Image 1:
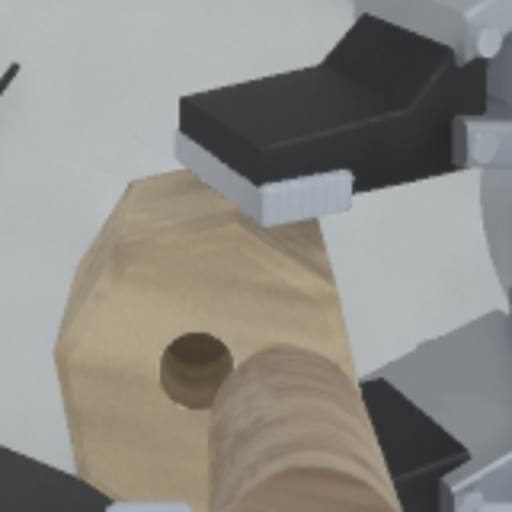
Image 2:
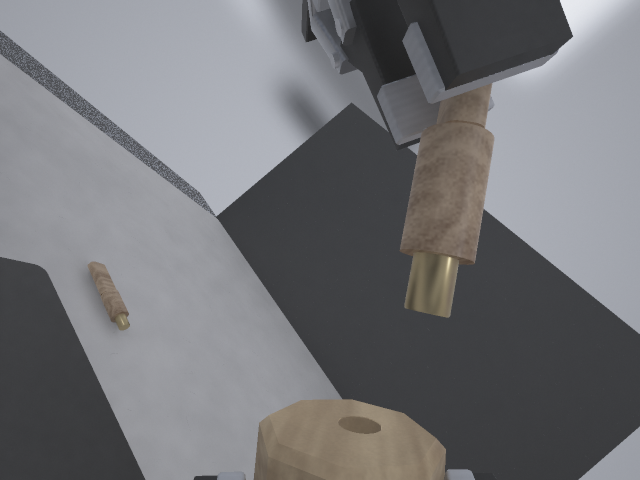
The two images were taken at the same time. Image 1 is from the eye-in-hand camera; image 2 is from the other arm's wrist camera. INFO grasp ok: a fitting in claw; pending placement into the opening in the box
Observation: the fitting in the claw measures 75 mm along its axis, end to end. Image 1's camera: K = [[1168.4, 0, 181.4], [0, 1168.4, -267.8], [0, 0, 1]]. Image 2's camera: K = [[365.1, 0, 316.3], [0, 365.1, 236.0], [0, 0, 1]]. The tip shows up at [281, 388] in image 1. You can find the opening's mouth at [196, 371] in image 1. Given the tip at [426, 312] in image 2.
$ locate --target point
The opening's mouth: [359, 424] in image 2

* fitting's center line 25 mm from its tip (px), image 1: [300, 499]
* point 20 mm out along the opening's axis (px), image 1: [196, 460]
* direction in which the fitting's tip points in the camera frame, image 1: [0.02, 0.19, 0.98]
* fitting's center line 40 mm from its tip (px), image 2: [457, 130]
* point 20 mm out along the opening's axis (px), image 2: [365, 331]
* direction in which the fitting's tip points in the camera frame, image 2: [-0.21, 0.97, -0.12]
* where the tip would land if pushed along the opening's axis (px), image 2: [419, 445]
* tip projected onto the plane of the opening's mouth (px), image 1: [267, 285]

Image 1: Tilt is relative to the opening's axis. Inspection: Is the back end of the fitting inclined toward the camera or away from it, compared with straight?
The back end is inclined 7° toward the camera.

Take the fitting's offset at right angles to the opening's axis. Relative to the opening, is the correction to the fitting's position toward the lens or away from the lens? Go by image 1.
Away from the lens
